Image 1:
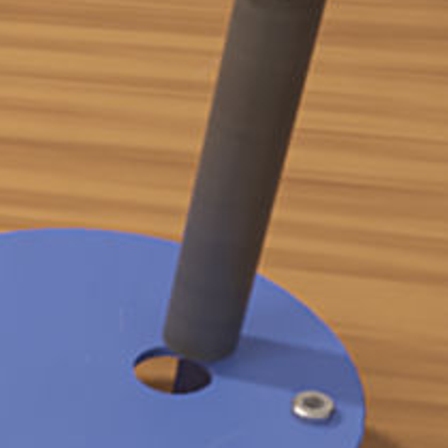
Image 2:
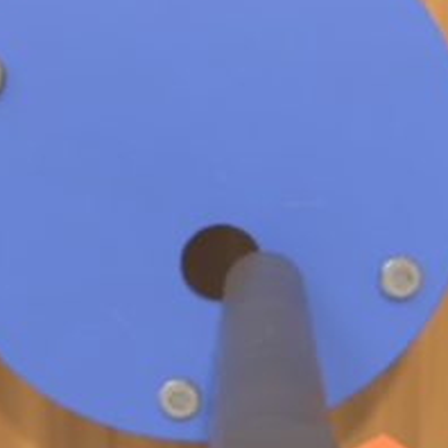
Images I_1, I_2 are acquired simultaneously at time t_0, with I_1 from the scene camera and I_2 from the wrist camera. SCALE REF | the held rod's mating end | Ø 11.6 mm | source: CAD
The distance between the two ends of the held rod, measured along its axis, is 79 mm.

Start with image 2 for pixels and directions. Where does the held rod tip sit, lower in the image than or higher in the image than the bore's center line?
lower

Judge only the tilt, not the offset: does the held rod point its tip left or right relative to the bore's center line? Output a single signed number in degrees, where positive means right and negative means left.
+1

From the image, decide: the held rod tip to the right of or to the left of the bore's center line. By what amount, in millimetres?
6.2 mm right

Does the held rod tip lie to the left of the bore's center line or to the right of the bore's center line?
right

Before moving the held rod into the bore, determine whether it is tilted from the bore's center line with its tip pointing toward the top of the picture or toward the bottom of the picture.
up
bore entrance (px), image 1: (173, 370)
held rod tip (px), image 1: (199, 338)
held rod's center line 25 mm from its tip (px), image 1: (233, 198)
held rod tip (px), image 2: (264, 289)
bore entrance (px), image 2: (221, 264)
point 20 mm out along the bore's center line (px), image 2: (218, 302)
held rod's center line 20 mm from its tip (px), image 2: (266, 338)
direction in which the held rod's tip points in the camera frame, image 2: [-0.01, -0.20, 0.98]
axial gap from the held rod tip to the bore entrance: 1.9 mm
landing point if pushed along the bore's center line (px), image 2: (264, 286)
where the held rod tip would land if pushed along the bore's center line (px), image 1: (197, 348)
